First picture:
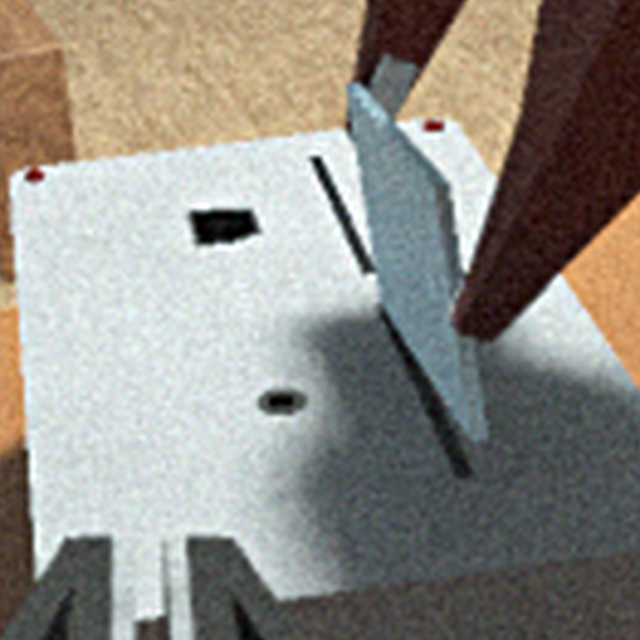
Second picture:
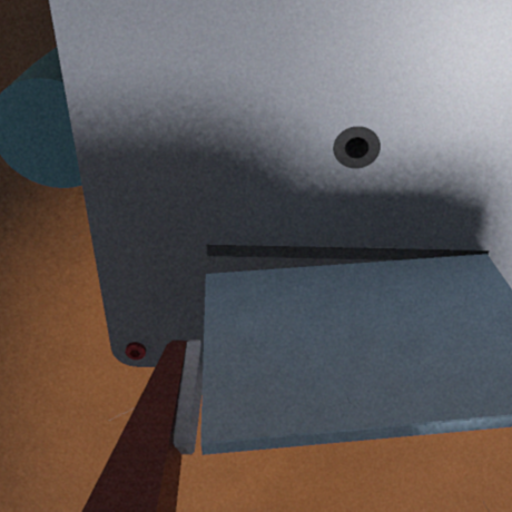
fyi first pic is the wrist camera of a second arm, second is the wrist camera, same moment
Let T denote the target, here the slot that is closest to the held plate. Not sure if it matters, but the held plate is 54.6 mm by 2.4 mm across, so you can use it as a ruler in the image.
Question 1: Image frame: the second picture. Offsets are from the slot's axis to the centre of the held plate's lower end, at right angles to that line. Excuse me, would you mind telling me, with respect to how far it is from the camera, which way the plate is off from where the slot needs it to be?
Too far from the camera
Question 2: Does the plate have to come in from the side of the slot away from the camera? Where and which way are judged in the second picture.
Yes
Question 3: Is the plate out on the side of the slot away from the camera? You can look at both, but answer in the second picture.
Yes
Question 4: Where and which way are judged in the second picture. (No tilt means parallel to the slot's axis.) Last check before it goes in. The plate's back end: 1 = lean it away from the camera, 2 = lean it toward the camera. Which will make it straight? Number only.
1
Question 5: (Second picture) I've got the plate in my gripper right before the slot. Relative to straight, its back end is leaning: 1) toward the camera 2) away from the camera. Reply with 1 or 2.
1
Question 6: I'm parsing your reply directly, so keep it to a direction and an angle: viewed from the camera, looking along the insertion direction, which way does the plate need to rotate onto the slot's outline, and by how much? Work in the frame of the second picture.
clockwise 2°
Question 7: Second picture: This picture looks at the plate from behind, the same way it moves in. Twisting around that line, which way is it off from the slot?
Counterclockwise.
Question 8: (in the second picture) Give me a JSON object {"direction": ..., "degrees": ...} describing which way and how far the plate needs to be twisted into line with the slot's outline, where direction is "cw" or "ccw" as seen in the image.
{"direction": "cw", "degrees": 2}
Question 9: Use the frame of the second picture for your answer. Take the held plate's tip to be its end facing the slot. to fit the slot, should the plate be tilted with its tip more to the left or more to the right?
right
